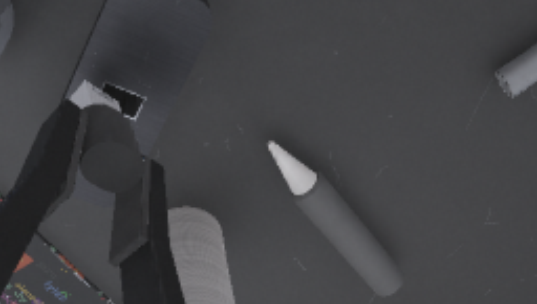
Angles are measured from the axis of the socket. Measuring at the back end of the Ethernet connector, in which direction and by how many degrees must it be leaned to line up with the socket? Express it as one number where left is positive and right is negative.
+14°
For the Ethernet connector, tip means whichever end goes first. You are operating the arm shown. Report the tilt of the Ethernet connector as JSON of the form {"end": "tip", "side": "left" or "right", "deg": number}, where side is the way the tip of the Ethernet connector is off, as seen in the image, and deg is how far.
{"end": "tip", "side": "left", "deg": 14}
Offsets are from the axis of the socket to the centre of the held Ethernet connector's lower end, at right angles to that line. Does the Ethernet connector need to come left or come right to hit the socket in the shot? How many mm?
Right, 7.3 mm
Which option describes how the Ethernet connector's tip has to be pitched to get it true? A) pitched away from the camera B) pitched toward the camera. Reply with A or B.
A
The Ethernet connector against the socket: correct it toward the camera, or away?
away
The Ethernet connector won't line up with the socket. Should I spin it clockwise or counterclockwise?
Spin it 17° counterclockwise.
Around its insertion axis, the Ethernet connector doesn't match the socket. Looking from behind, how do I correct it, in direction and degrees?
Counter-clockwise by 17°
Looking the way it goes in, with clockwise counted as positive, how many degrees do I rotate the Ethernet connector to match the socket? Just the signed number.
-17
